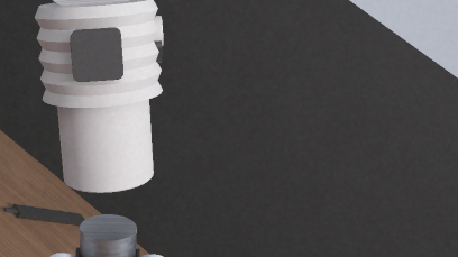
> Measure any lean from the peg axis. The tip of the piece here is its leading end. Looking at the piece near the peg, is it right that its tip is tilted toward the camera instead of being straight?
Yes
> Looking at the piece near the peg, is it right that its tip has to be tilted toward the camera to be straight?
No
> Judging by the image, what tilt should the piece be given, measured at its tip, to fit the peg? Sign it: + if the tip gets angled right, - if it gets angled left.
-5°
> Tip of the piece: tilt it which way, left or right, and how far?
5° to the left
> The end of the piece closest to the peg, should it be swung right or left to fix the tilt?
It should be swung left.
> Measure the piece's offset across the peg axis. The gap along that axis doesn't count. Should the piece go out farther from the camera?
No
